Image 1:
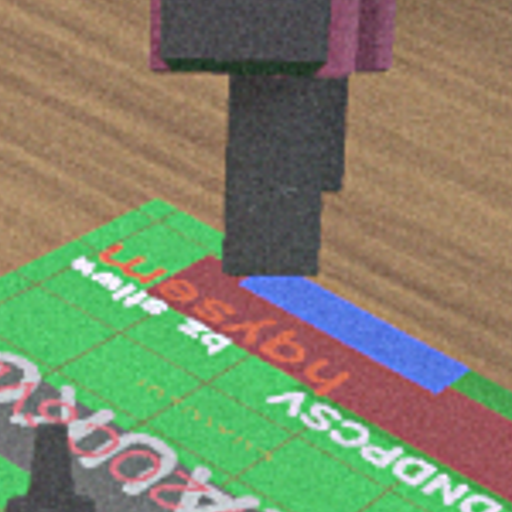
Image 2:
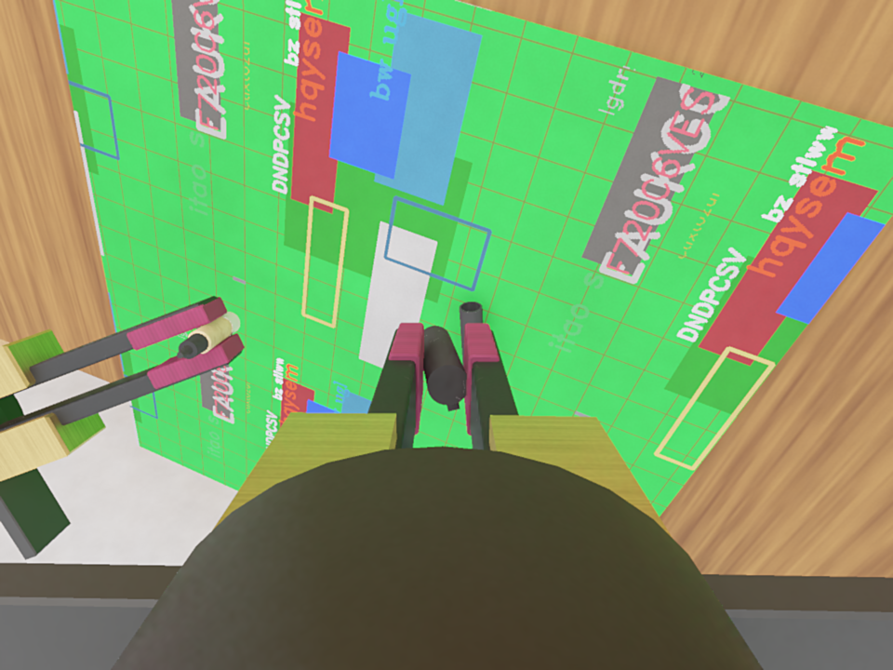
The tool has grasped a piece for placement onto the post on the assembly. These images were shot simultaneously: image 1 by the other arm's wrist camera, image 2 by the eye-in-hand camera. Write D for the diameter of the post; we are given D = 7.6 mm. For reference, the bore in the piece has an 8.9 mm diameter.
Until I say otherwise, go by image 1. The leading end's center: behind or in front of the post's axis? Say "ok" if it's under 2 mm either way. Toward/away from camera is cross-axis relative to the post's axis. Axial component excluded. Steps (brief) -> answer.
Image 1: leading end at [270, 275], post at [52, 424]
Image 2: leading end at [434, 341], post at [179, 355]
Let g be the gap along the axis, d the offset away from image 1's camera, and s the offset to the right in image 1
s ≈ 19.3 mm
In image 1 it looks 17.4 mm out along the axis: 0.98 g + 0.19 d - 0.01 s = 17.4
In image 2 it looks -66.4 mm out along the axis: 0.52 g - 0.82 d + 0.24 s = -66.4
Solving: g = 1.0 mm, d = 87.3 mm
So: Behind
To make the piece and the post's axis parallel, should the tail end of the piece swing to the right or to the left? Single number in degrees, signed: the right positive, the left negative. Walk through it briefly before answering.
Leading end at [270, 275]
20 mm back along its center line: [277, 94]
If it were straight, that would be at [279, 94]
The difference has a component of 1.4 px to the left
At about 8.92 px/mm, that's 1.4 / 8.92 = 0.2 mm
Its tail end leans asin(0.2 / 20) = 1° that way, so its leading end points to the right
So: 1
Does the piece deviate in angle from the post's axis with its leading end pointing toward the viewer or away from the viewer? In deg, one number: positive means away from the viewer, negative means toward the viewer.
-6
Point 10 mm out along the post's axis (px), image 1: [54, 290]
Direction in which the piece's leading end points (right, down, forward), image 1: [-0.02, 0.97, 0.24]
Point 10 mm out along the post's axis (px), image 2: [165, 364]
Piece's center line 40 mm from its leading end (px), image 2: [445, 377]
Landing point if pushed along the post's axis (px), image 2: [434, 340]
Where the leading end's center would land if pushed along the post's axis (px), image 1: [269, 281]
